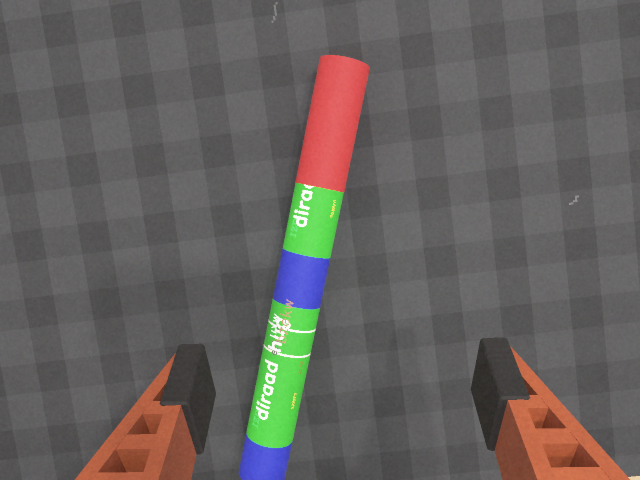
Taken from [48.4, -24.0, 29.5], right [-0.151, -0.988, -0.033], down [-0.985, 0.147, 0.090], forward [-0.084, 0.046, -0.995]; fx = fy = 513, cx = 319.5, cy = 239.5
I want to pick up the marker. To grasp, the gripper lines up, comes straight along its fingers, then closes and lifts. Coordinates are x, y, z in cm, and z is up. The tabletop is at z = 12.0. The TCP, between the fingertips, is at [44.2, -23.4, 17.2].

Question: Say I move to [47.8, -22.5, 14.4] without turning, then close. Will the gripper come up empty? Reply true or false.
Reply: true

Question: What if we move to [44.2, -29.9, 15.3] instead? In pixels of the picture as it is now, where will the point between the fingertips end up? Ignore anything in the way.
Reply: [572, 312]
